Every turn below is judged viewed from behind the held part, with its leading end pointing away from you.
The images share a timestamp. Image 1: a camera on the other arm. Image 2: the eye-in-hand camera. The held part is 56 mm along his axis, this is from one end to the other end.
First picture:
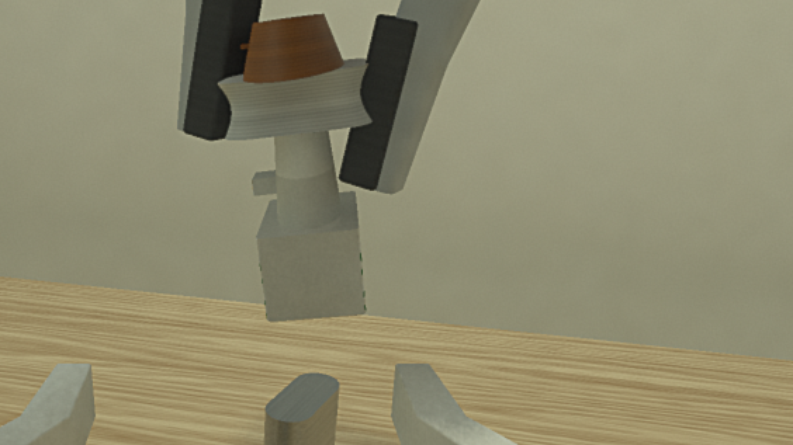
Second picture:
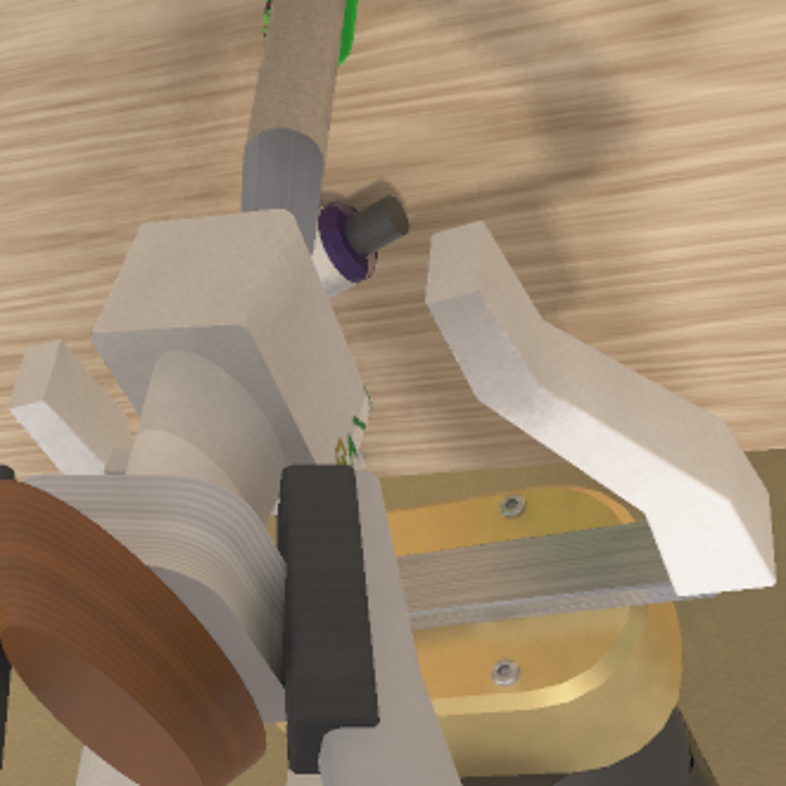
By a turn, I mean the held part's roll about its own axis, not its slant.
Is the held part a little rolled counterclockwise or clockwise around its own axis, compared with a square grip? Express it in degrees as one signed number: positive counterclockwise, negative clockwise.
24
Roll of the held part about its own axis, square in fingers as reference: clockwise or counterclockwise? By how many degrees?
counterclockwise, 24°
